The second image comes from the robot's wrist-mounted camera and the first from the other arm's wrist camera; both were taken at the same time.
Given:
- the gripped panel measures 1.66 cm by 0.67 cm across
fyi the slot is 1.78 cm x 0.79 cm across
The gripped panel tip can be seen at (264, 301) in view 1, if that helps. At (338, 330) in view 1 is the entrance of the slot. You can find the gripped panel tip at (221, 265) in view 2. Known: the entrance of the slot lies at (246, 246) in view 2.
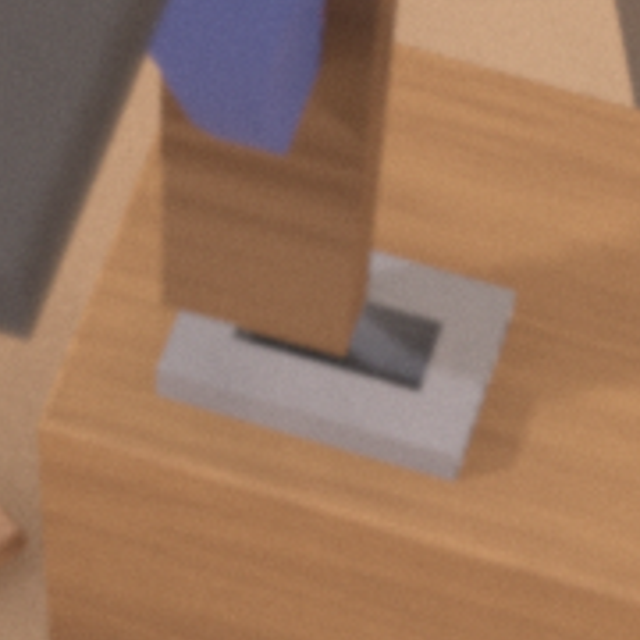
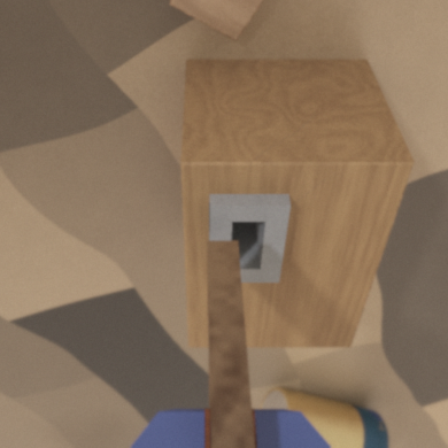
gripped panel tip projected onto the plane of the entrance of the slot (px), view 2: (220, 231)
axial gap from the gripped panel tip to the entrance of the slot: 10.2 mm
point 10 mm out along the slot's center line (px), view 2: (249, 279)
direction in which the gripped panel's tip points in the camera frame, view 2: [-0.01, -0.65, 0.76]

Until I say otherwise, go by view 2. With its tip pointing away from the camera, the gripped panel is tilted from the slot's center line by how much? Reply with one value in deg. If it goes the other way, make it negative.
1.1
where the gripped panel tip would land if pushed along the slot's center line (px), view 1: (259, 372)
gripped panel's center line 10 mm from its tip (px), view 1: (268, 225)

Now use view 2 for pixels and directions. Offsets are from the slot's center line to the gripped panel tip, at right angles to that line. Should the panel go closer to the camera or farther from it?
Farther

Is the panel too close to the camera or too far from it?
Too close
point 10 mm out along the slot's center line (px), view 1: (346, 260)
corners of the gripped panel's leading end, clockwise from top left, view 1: (185, 247), (367, 296), (344, 357), (161, 307)

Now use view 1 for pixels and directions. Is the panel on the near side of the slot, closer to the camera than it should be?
Yes

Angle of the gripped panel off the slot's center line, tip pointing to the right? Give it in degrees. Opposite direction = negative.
1.0
